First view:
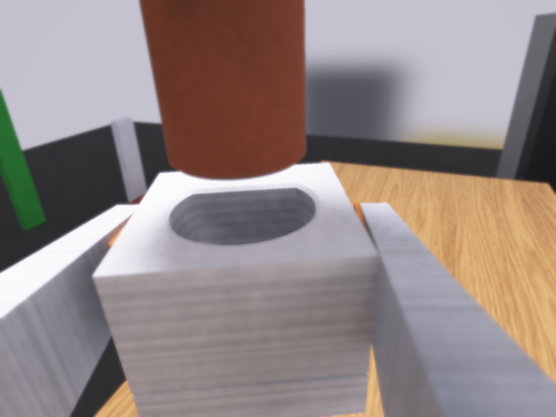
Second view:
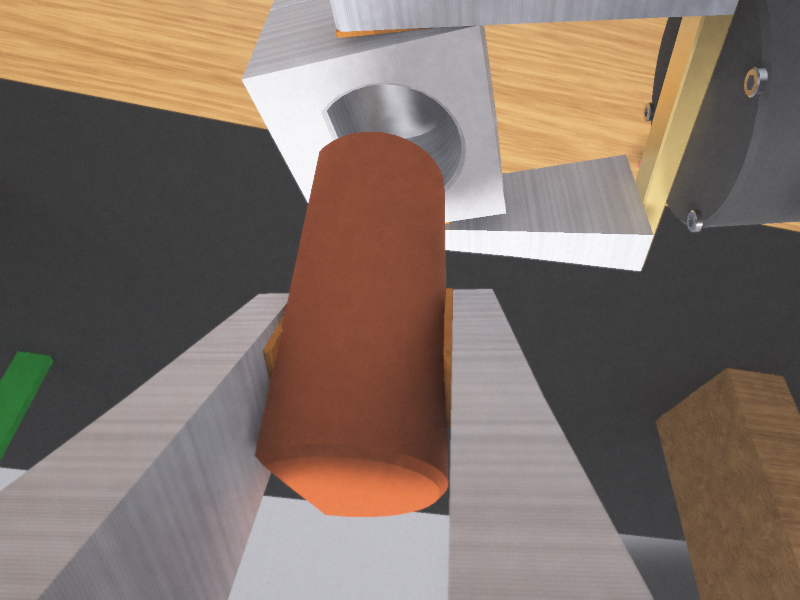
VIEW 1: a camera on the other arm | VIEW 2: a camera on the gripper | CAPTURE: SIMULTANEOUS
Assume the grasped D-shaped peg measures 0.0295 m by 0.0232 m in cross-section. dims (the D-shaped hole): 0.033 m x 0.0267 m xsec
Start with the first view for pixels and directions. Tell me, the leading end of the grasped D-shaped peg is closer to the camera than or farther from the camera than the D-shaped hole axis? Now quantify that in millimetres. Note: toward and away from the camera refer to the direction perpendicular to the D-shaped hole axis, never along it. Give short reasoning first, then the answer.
The first view: tip at [238, 157], D-shaped hole at [242, 204]
The second view: tip at [376, 186], D-shaped hole at [388, 153]
Let g be the gap along the axis, d the offset away from the first view's camera, and s the offset to the right in the first view
s ≈ 0.1 mm
In the first view it looks 10.3 mm out along the axis: 0.91 g + 0.42 d = 10.3
In the second view it looks -1.9 mm across the axis (right is positive): -0.91 d - 0.41 s = -1.9
Solving: g = 10.4 mm, d = 2.0 mm
Final answer: farther, 2.0 mm
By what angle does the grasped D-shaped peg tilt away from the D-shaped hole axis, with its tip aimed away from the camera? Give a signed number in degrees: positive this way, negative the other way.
0
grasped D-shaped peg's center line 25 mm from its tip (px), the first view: [226, 30]
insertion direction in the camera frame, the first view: [0.04, 0.90, 0.44]
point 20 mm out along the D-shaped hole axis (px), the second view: [382, 216]
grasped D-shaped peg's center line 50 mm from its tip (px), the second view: [354, 396]
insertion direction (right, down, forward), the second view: [0.04, -0.80, 0.59]
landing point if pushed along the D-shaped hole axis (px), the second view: [379, 155]
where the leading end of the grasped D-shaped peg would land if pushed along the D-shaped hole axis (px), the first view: [243, 200]
